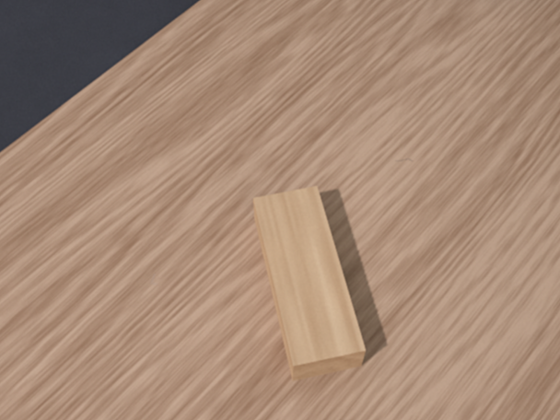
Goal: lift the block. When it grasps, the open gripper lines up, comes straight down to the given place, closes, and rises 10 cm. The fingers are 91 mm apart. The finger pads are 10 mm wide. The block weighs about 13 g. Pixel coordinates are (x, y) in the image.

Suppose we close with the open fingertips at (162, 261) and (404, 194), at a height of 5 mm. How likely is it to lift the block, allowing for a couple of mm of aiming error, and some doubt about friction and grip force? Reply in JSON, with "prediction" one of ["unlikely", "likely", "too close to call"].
{"prediction": "likely"}
